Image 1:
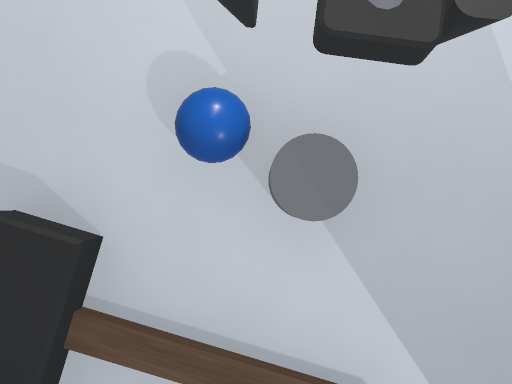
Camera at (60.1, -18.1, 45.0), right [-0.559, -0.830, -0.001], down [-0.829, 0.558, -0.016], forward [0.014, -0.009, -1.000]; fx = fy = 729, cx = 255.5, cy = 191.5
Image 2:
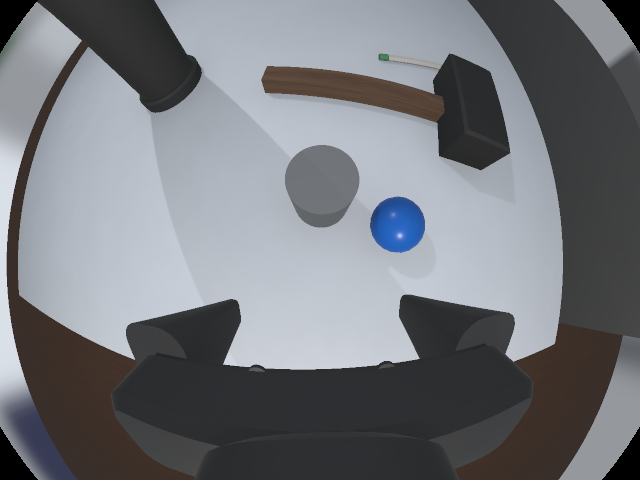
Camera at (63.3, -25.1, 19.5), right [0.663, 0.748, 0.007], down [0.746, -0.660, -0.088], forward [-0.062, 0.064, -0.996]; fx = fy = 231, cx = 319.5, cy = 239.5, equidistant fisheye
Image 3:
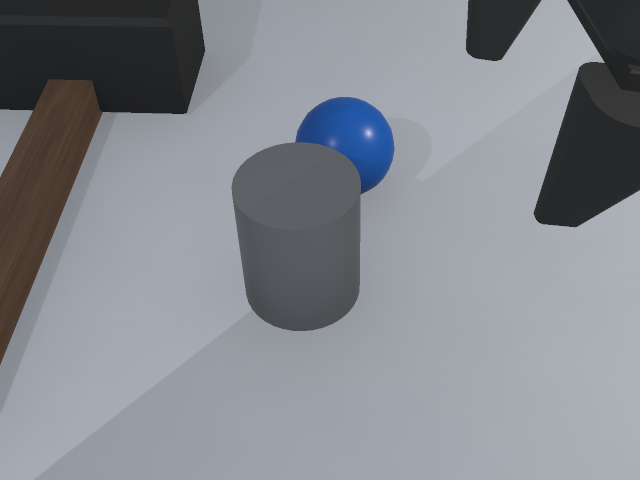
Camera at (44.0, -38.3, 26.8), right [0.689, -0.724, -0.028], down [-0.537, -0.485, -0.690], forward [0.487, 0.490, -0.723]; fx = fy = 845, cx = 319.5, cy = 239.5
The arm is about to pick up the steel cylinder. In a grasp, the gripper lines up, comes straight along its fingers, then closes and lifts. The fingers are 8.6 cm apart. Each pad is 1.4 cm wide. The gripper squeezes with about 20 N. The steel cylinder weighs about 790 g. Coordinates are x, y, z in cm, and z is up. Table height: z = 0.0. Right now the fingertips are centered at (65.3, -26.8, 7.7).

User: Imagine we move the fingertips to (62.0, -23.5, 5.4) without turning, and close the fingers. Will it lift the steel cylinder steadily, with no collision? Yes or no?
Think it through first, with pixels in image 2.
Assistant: Open fingertips: (255, 229) and (390, 226)
Their height above the table: 5.4 cm
Way in: clear.
Between the pads: nothing. They close 0.1 cm to the side of it.
Answer: No
